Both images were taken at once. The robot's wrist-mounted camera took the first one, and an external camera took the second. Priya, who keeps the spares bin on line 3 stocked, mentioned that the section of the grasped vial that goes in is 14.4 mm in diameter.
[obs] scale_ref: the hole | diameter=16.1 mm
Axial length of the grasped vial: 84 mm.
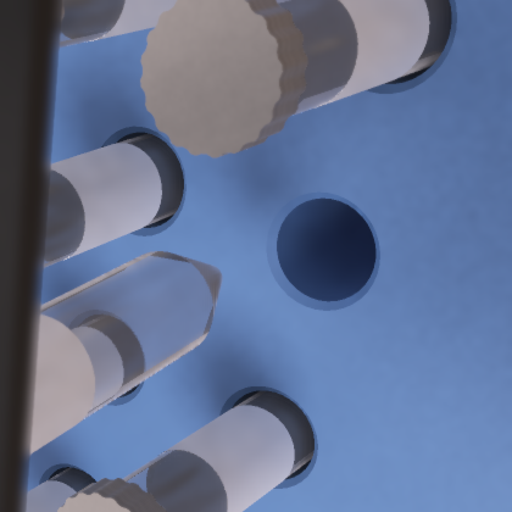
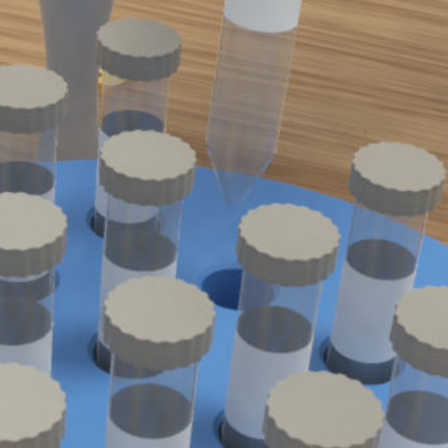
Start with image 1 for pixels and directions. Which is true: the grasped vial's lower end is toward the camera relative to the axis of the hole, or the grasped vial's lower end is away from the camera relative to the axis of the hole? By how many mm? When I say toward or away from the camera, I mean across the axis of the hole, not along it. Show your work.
Image 1: tip at [210, 277], hole at [321, 252]
Image 2: tip at [232, 201], hole at [238, 285]
Let g be the gap along the axis, d the offset away from image 1's camera, and s the offset downward in image 1
s ≈ -4.1 mm
In image 1 it looks 14.5 mm out along the axis: 0.5 g + 0.87 d + 0.02 s = 14.5
In image 2 it looks 17.2 mm out along the axis: 0.82 g - 0.57 d + 0.1 s = 17.2
Solving: g = 23.7 mm, d = 3.2 mm
So: 3.2 mm away
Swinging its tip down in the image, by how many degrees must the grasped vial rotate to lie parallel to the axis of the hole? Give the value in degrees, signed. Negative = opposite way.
2
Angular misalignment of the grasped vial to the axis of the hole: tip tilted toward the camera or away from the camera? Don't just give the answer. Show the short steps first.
Tip at [210, 277]
30 mm back along its center line: [95, 342]
If it were straight, that would be at [84, 339]
The difference has a component of 8.1 px toward the camera
At about 6.14 px/mm, that's 8.1 / 6.14 = 1.3 mm
Its tail end leans asin(1.3 / 30) = 2° that way, so its tip points away from the camera
So: away
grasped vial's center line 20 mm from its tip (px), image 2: [245, 115]
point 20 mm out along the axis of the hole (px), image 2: [248, 209]
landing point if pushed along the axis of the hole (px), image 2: [221, 293]
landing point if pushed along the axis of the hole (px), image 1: [292, 237]
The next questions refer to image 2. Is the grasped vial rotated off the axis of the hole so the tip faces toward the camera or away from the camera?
toward
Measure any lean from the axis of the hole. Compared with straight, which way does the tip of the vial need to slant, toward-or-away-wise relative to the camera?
Away from the camera
